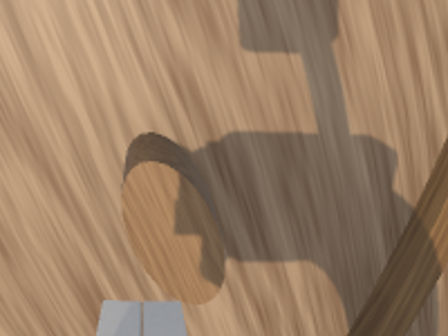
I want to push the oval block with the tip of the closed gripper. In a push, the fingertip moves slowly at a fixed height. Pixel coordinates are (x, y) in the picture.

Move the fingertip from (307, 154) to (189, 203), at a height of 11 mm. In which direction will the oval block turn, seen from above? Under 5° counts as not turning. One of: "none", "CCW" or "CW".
none

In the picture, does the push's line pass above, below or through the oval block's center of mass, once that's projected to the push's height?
Through it

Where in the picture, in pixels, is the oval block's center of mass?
(173, 219)

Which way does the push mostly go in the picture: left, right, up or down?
left
